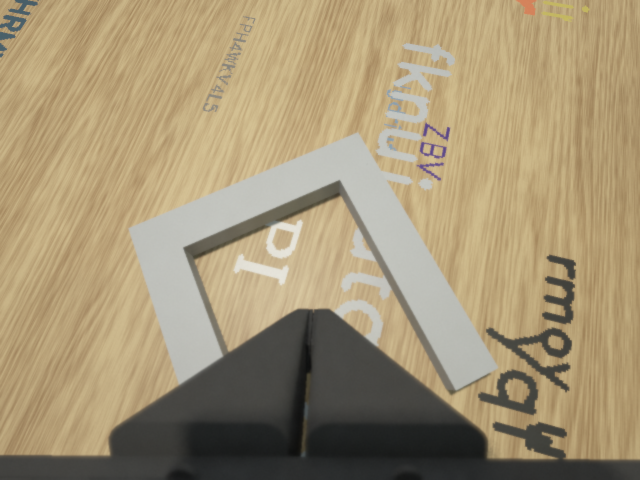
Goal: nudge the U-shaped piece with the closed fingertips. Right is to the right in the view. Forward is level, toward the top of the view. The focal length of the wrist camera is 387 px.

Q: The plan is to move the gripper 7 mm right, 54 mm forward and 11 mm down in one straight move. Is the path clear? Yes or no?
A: No
